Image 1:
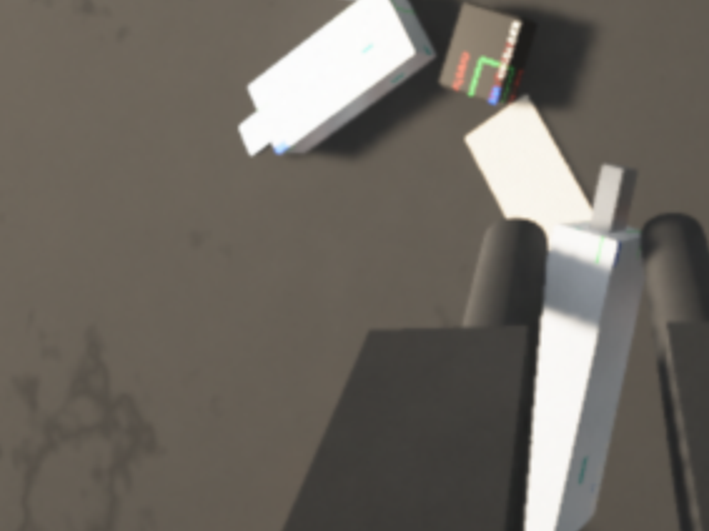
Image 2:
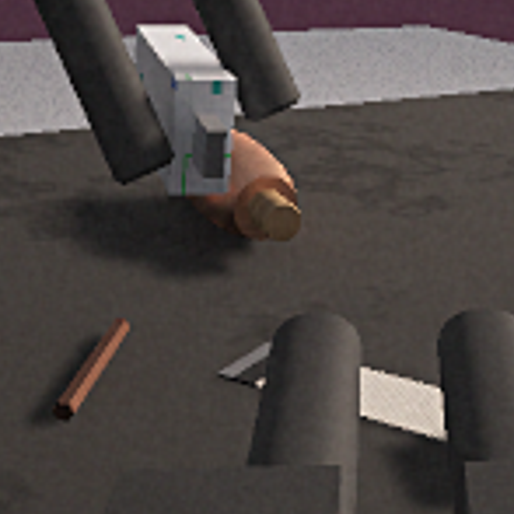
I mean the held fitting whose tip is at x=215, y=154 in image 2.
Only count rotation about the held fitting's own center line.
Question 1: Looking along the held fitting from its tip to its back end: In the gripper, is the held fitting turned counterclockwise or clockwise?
Clockwise
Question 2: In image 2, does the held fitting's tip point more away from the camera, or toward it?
Toward
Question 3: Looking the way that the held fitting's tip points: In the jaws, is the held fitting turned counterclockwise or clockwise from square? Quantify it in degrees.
21.0° counterclockwise
